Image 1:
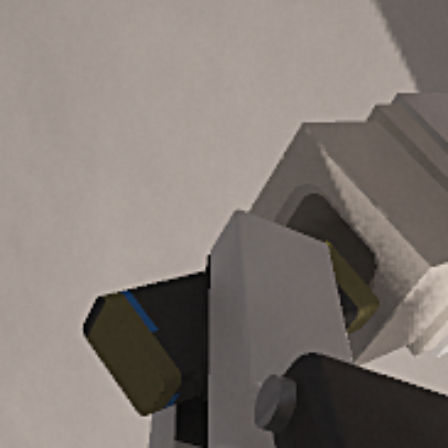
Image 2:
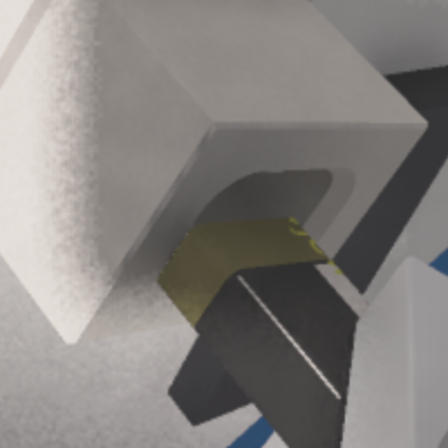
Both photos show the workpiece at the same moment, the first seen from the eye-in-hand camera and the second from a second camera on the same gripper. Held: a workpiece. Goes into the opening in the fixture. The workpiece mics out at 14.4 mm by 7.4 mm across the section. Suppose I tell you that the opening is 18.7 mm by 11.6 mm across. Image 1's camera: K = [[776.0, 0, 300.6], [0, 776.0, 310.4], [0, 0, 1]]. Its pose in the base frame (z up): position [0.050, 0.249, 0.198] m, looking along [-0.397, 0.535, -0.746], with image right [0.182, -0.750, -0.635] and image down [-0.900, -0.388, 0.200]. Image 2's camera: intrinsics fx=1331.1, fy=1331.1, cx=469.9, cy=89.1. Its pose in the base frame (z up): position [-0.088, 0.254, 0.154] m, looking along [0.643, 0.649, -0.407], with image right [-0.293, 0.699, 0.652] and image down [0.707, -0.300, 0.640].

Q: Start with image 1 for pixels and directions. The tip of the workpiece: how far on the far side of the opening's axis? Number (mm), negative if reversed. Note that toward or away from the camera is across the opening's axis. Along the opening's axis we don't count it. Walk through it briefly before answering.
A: Image 1: tip at [341, 285], opening at [323, 249]
Image 2: tip at [228, 249], opening at [264, 227]
Let g be the gap along the axis, d the offset away from image 1's camera, and s the offset downward in image 1
s ≈ 6.3 mm
In image 1 it looks -1.6 mm out along the axis: 0.63 g + 0.78 d - 0.03 s = -1.6
In image 2 it looks -0.6 mm out along the axis: 0.9 g + 0.01 d - 0.43 s = -0.6
Solving: g = 2.4 mm, d = -3.7 mm
Answer: -3.7
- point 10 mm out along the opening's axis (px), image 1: [283, 259]
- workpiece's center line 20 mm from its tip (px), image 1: [257, 312]
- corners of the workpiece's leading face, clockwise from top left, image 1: [325, 237], [382, 303], [357, 333], [303, 268]
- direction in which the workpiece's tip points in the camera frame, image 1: [0.63, -0.22, 0.74]
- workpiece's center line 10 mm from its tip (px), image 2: [294, 328]
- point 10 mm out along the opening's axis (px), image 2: [328, 301]
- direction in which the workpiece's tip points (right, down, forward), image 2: [-0.65, -0.63, 0.42]
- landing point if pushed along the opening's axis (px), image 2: [213, 231]
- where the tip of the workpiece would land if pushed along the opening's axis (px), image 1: [350, 282]
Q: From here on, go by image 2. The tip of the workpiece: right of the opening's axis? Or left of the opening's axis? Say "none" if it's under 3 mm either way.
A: left
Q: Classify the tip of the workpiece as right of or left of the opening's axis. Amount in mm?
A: 3.8 mm left
